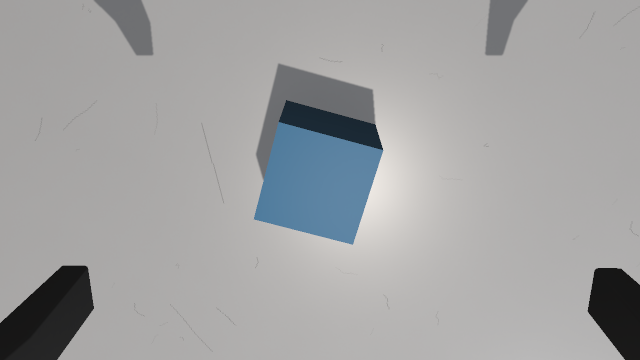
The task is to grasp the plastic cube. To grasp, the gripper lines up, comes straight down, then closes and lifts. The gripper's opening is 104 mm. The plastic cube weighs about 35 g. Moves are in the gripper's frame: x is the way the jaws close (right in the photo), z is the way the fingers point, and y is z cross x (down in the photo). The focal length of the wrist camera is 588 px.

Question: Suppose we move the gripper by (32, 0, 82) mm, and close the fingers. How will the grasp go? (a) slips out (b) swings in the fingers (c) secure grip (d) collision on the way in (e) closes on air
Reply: d

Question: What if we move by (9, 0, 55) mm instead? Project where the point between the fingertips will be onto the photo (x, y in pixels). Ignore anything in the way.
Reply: (366, 196)

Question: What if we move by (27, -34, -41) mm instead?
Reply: (564, 213)
